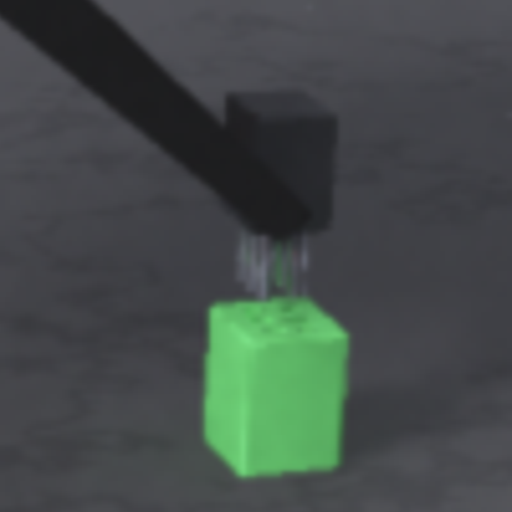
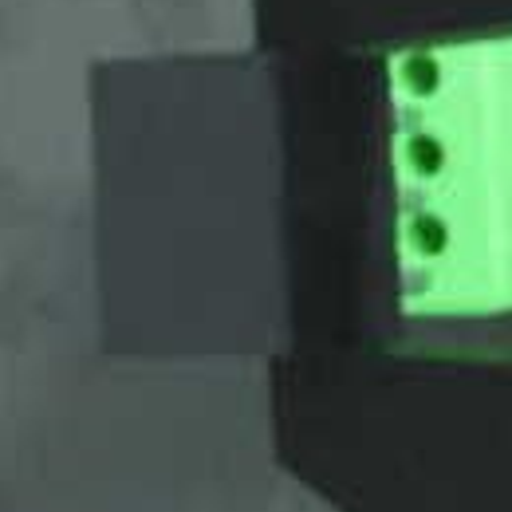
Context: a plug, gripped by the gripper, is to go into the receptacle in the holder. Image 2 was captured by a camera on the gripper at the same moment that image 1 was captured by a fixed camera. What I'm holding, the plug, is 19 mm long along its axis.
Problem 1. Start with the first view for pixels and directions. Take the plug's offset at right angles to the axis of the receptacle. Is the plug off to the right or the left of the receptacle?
It's off to the left.
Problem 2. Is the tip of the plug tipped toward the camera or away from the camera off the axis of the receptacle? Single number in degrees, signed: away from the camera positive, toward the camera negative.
0
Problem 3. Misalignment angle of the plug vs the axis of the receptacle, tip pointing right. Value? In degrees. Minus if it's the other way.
0
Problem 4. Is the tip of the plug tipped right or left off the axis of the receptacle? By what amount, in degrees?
0 degrees
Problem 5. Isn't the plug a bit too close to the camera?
No
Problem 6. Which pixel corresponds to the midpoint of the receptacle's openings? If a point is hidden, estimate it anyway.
(279, 318)
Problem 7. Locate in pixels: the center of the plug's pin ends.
(269, 288)
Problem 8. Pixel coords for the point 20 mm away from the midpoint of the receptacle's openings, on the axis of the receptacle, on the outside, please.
(291, 127)
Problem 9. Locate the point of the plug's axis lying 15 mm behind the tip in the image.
(279, 144)
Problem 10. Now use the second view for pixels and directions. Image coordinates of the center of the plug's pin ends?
(374, 200)
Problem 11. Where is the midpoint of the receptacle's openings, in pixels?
(382, 157)
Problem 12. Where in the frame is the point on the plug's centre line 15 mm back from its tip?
(231, 204)
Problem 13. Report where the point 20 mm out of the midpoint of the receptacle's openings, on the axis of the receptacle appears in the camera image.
(193, 157)
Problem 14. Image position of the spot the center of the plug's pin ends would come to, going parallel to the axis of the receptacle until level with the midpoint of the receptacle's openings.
(397, 199)
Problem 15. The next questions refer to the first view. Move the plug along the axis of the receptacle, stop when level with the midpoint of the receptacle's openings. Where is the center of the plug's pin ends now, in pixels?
(267, 314)
